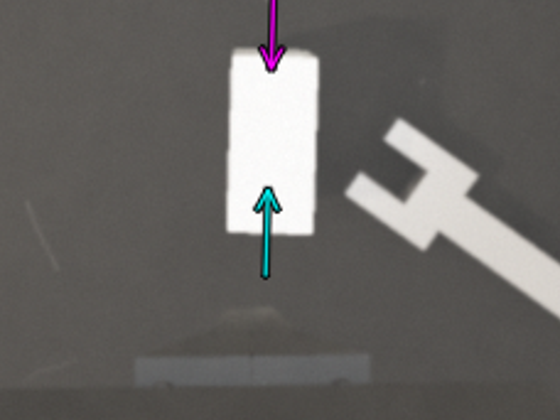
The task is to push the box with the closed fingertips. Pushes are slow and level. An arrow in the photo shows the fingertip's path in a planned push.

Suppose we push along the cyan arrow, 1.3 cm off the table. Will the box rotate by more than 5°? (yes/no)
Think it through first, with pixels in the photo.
The push goes from (265, 275) to (268, 189).
In the photo, it goes mostly up.
The center of mass is at (270, 134).
The push's line passes through the center of mass.
Pushing up, through the center of mass, slides it with almost no turn.
Answer: no
